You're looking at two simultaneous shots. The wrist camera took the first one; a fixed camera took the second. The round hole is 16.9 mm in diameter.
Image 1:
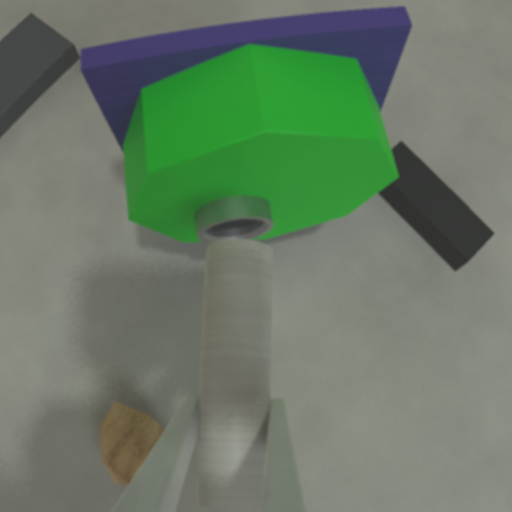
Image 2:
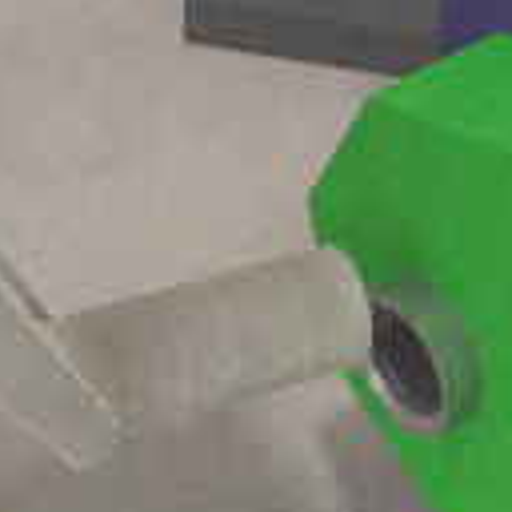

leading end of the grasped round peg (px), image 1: (239, 250)
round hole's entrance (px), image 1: (235, 231)
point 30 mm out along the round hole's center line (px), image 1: (253, 334)
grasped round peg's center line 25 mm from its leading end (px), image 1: (236, 351)
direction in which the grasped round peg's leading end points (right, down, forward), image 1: [0.00, -0.92, 0.39]
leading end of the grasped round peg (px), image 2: (342, 305)
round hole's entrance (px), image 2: (397, 366)
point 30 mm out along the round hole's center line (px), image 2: (223, 461)
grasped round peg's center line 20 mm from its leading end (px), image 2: (205, 343)
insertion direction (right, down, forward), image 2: [0.79, -0.37, 0.50]
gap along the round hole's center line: 11.4 mm
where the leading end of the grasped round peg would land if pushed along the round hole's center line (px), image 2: (409, 270)
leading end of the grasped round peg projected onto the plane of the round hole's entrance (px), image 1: (232, 208)
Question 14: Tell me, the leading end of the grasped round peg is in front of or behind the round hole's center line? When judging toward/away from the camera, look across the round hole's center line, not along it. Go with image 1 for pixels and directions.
in front
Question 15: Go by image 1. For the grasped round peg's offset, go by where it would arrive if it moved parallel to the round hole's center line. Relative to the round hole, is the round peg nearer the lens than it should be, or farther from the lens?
Nearer
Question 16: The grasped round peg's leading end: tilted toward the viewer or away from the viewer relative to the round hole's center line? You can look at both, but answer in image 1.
away
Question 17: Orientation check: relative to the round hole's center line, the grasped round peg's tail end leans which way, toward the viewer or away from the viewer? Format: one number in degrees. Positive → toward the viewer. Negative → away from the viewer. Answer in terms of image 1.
3
